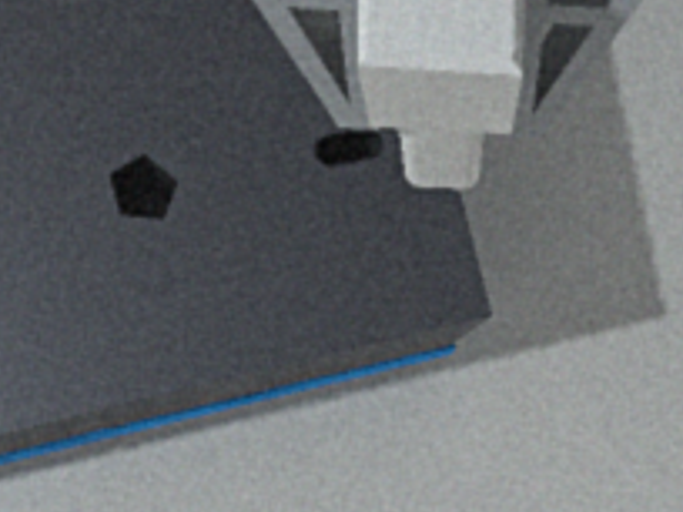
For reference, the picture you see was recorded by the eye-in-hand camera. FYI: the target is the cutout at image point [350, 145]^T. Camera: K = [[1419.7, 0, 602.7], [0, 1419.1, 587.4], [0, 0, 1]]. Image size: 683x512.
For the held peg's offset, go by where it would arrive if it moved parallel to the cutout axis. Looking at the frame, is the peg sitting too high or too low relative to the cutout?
Too low
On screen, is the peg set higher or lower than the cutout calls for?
lower
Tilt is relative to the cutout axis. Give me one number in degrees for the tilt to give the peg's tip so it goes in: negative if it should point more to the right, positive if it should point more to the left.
+7°
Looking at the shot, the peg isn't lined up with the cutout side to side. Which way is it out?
Right
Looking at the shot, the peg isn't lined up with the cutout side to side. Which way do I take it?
Left
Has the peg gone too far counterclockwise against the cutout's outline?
No
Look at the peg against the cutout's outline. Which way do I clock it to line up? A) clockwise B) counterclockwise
B
